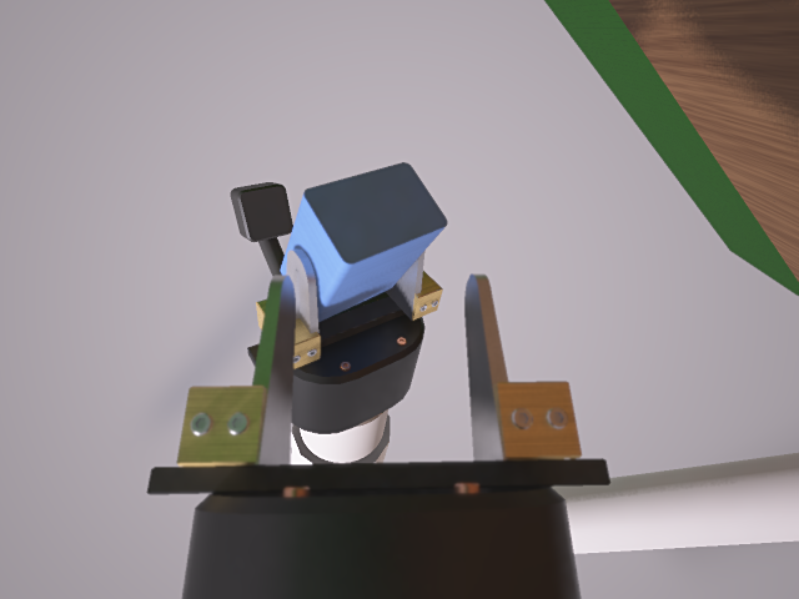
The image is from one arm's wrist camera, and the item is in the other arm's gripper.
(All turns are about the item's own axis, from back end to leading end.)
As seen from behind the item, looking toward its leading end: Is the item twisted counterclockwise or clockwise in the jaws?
Clockwise
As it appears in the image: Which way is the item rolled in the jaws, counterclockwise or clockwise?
Counterclockwise
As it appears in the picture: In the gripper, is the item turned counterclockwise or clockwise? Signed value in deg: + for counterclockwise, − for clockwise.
5
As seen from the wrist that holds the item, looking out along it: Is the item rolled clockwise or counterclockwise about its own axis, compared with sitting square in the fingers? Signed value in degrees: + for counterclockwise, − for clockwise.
-5
